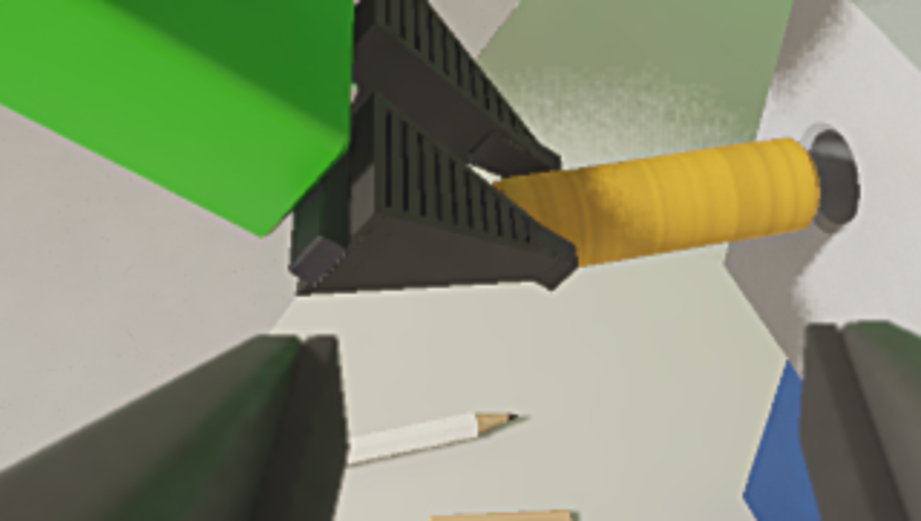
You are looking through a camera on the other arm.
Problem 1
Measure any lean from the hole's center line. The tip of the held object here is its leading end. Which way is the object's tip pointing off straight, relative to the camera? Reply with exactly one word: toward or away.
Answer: toward
